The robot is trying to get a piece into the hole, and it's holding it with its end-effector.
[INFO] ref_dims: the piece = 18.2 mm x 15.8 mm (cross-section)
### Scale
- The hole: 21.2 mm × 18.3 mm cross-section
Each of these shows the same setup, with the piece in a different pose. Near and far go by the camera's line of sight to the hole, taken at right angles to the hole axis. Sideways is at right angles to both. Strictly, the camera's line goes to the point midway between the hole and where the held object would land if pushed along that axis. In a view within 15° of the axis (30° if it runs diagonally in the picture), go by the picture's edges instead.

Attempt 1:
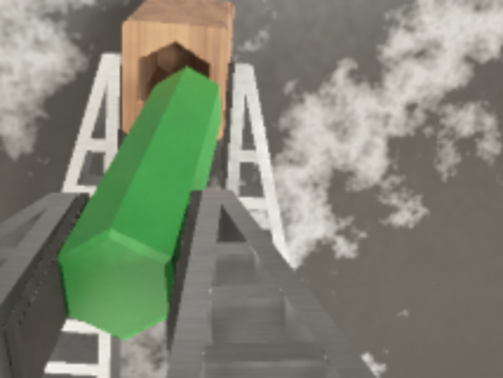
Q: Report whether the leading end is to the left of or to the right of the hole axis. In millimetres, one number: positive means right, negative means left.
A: 5
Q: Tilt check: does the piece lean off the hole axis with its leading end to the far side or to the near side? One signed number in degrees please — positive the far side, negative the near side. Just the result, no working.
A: -2.1
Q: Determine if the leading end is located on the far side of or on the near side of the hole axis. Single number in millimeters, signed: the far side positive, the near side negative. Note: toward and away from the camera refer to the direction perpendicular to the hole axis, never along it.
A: 0
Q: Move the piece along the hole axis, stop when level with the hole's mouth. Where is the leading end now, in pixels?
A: [192, 90]
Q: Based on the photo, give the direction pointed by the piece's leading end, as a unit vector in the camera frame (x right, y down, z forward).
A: [0.02, -0.44, 0.90]

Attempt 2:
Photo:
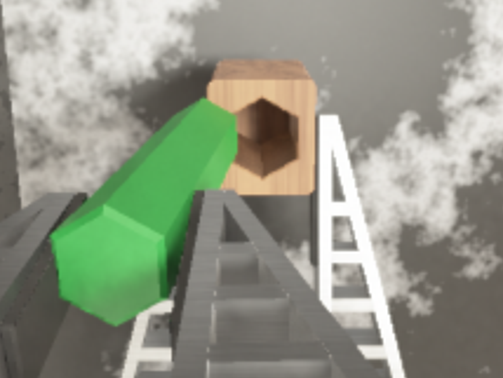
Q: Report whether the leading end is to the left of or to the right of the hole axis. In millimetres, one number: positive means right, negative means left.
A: -14
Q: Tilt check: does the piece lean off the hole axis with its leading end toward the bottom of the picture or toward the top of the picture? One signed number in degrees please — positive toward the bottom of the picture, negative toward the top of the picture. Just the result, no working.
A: -0.8
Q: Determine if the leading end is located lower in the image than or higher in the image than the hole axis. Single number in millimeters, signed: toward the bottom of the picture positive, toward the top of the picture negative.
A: -2
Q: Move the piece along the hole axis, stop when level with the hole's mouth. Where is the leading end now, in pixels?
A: [206, 131]
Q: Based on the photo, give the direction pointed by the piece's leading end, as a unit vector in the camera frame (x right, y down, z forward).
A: [0.07, -0.32, 0.94]

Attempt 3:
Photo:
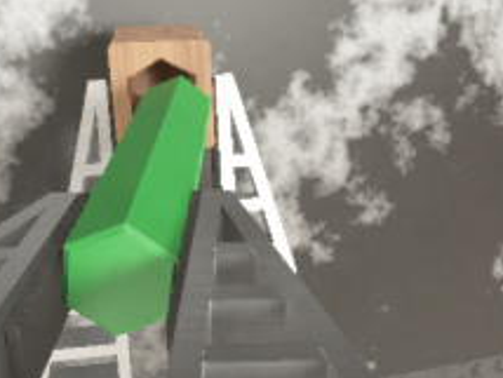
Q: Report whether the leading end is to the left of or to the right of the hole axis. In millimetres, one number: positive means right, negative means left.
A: 3
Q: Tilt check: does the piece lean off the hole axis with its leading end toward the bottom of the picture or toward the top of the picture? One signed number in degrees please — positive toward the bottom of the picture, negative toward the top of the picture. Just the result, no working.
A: -4.1
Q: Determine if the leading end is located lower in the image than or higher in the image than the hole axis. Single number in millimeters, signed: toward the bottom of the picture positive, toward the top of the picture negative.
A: 0
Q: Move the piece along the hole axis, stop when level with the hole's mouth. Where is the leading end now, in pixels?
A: [174, 96]
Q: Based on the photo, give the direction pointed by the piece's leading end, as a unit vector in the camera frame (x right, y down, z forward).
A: [-0.02, -0.41, 0.91]
